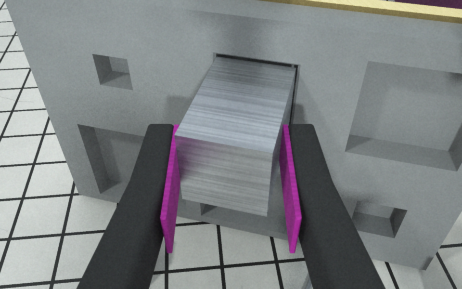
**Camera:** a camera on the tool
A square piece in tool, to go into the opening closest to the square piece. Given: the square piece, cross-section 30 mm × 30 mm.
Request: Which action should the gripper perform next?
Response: It's lined up and straight, so push it straight in.

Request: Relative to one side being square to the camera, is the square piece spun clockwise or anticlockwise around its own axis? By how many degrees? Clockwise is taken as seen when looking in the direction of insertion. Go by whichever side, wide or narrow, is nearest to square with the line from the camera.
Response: Anticlockwise, 14°

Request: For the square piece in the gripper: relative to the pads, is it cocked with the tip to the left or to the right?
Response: Right

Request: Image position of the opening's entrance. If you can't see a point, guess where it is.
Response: (254, 94)

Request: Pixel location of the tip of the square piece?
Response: (254, 94)

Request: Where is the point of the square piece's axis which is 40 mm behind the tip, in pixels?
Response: (227, 166)

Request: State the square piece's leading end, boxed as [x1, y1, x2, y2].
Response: [216, 56, 296, 130]

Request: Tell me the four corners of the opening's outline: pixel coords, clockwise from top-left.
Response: (215, 54), (297, 66), (289, 130), (217, 118)

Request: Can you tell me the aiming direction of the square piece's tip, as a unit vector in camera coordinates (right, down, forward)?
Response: [0.26, -0.67, 0.70]

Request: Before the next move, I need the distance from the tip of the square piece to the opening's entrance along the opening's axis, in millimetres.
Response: 0.2 mm
